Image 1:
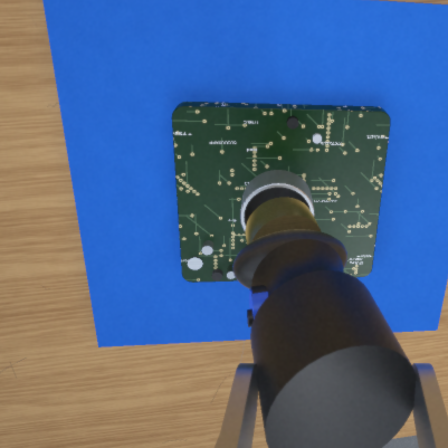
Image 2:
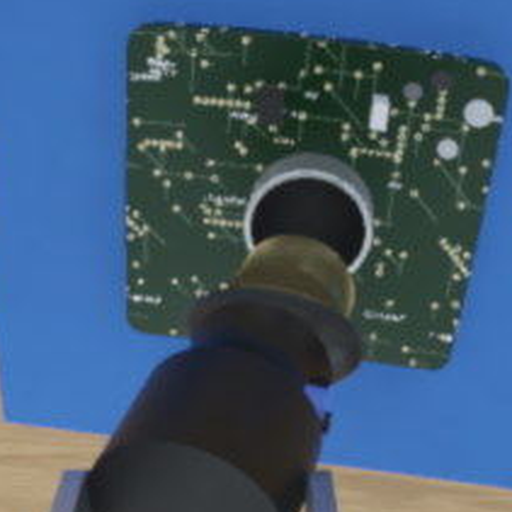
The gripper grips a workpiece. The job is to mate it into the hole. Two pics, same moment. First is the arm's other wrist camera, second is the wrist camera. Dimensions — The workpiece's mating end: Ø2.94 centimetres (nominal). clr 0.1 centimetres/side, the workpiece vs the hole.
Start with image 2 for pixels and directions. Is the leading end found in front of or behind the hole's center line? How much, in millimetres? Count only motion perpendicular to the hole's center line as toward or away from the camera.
7 mm behind
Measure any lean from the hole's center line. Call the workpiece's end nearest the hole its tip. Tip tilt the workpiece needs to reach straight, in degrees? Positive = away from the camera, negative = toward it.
+3.6°
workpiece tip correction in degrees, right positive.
-9.1
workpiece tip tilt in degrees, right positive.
9.1
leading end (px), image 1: (279,227)
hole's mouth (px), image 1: (277,216)
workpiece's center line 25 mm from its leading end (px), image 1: (292,261)
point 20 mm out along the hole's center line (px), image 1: (278,242)
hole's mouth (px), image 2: (307,231)
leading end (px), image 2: (298,284)
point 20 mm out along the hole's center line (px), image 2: (302,264)
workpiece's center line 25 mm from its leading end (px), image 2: (272,337)
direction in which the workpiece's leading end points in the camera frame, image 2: [0.29, -0.65, 0.70]
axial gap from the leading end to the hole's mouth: 19 mm
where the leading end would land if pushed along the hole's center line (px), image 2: (303,252)
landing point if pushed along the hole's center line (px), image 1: (279,204)
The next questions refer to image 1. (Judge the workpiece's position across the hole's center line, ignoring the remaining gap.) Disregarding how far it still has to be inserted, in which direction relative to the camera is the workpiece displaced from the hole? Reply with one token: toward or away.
toward
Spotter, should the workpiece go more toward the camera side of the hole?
No
